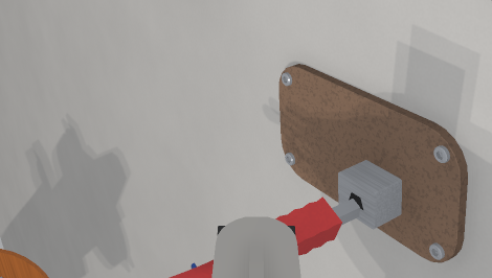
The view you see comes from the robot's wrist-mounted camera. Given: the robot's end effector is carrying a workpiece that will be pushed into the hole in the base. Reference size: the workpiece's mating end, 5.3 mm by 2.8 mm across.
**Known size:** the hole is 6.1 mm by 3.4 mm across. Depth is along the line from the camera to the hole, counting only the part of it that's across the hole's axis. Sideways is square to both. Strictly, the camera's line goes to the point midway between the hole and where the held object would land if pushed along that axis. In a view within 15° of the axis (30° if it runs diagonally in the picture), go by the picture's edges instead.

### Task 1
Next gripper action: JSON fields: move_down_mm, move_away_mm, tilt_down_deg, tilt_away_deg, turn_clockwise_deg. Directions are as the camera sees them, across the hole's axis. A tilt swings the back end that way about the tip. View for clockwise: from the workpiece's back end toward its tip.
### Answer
{"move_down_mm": -1.2, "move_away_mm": 1.2, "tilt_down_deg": 1, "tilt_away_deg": -1, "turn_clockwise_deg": -24}
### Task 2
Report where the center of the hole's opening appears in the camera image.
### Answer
[355, 200]
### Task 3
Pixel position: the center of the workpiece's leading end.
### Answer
[355, 205]
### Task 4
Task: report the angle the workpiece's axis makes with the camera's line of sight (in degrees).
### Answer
56.9
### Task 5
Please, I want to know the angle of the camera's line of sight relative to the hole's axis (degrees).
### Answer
55.3
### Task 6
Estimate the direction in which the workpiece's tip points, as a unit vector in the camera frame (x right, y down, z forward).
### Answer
[0.83, -0.24, 0.50]
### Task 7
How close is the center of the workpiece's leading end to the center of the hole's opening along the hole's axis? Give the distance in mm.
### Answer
1.8 mm
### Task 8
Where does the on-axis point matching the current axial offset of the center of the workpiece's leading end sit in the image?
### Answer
[350, 202]
